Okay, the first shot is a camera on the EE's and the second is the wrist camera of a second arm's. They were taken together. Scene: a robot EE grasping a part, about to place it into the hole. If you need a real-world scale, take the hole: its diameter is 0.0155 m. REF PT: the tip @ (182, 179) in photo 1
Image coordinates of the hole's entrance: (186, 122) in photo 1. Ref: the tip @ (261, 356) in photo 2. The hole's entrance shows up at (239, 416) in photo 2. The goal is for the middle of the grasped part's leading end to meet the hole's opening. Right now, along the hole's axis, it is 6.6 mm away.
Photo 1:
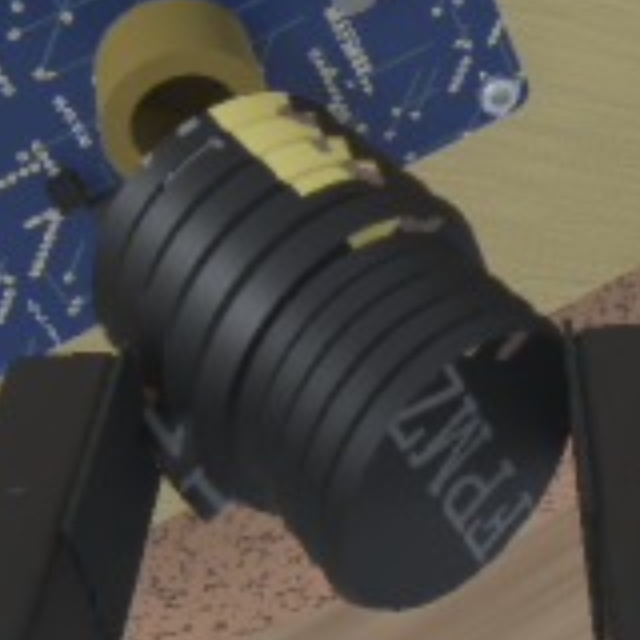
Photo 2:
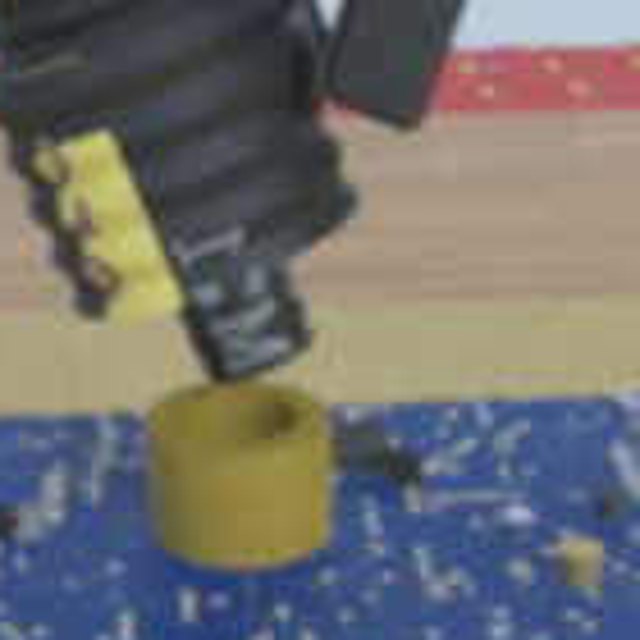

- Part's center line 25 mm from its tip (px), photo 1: (279, 278)
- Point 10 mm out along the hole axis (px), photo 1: (195, 165)
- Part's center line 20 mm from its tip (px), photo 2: (198, 207)
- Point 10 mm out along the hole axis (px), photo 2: (236, 342)
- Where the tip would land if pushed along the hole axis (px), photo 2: (262, 404)
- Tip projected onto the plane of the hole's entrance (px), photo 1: (176, 151)
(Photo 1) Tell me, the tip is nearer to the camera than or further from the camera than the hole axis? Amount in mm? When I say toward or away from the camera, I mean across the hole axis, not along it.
4.3 mm further
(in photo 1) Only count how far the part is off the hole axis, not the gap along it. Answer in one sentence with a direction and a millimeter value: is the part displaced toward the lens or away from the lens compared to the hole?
It is displaced 4.3 mm away from the lens.
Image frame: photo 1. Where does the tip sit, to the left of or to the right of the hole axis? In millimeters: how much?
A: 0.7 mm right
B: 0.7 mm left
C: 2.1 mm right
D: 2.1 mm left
D
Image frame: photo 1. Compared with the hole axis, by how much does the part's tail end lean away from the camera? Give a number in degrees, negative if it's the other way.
-1
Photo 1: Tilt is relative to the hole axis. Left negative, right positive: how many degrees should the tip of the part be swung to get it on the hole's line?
21°
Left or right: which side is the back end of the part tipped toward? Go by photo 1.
Right
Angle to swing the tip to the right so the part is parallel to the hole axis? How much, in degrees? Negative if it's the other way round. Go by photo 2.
-20
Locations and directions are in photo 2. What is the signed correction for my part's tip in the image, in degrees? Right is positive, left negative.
-20°
